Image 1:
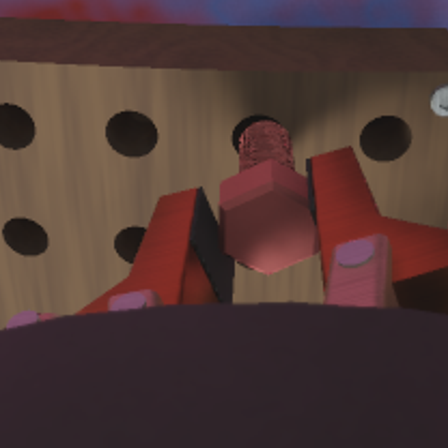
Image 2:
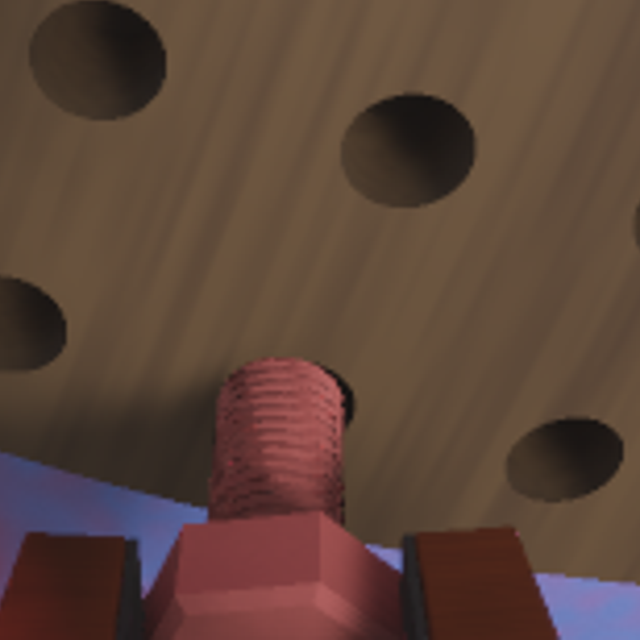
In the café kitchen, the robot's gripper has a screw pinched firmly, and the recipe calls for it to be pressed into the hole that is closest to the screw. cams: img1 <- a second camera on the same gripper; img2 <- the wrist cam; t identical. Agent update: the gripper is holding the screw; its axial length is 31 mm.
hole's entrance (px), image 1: [258, 138]
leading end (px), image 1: [265, 142]
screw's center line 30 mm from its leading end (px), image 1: [269, 230]
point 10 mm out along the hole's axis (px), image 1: [258, 164]
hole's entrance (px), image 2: [292, 406]
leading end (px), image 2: [280, 398]
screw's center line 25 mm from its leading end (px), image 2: [272, 613]
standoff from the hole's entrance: 0.3 mm
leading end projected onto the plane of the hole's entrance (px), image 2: [280, 397]
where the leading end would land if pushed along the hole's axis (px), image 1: [265, 142]
